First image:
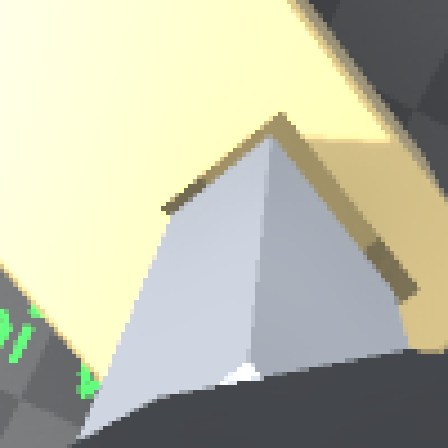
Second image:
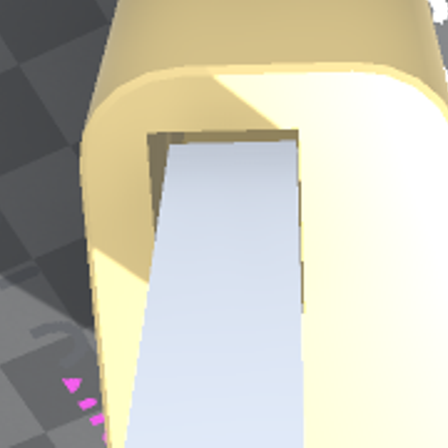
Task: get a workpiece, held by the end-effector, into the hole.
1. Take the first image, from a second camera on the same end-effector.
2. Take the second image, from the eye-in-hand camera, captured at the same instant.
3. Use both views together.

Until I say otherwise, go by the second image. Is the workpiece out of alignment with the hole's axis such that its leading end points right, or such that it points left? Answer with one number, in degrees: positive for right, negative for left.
0
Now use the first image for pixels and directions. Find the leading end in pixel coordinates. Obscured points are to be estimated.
(283, 254)
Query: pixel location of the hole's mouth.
(291, 248)
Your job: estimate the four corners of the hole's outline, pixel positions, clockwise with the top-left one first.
(160, 207), (281, 109), (420, 289), (300, 380)
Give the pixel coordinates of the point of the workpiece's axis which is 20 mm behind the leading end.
(282, 295)
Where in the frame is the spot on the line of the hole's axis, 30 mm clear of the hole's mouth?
(290, 313)
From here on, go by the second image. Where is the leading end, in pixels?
(237, 226)
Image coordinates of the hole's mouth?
(227, 225)
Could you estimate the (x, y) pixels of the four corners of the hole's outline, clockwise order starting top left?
(146, 132), (298, 128), (304, 313), (160, 317)
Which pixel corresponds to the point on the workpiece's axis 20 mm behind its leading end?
(230, 350)
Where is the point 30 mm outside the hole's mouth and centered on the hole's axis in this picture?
(215, 426)
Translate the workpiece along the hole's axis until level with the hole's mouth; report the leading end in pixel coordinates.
(237, 225)
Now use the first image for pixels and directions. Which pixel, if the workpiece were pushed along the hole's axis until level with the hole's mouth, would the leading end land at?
(283, 254)
